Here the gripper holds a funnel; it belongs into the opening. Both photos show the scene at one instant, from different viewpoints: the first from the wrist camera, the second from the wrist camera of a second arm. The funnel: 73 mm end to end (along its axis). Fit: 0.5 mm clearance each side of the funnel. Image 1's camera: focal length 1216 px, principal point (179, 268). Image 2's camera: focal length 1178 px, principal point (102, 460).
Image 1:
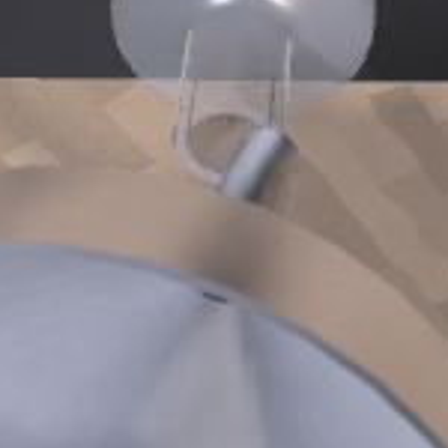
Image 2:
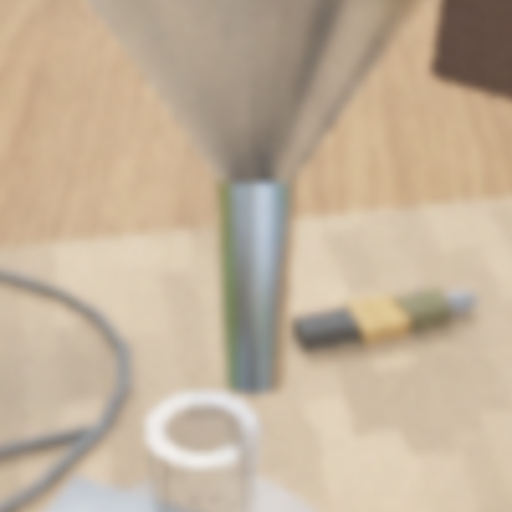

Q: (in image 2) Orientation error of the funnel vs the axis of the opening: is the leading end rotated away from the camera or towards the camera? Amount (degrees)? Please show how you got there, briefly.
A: If it were straight, the funnel would be seen about 51° from end-on
It's seen about 70° from end-on
Its rear end leans 70 - 51 = 19° away from the camera, so its leading end points towards the camera
=> towards, 19°
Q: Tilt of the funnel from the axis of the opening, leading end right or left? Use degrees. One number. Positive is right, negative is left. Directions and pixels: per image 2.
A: -1
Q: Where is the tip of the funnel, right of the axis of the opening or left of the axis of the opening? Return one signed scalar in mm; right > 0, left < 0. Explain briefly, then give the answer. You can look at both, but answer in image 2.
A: Leading end at (253, 385), opening at (202, 428)
Gap along the axis ≈ 6.1 mm
Pushed straight in, it lands at (253, 421)
Its miss has a component of 51.2 px right
Scale that way ≈ 7.69 px/mm
Offset = 51.2 / 7.69 = 6.7 mm
=> 6.7
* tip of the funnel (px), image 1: (268, 158)
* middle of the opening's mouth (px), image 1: (227, 144)
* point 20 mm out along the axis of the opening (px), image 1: (214, 263)
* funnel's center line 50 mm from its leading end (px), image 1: (166, 410)
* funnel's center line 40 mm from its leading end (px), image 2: (258, 53)
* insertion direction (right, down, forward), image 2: [0.08, 0.74, 0.67]
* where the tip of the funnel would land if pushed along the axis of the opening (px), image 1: (271, 124)
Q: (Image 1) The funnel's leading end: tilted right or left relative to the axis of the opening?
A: right
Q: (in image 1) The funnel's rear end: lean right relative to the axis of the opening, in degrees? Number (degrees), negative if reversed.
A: -9
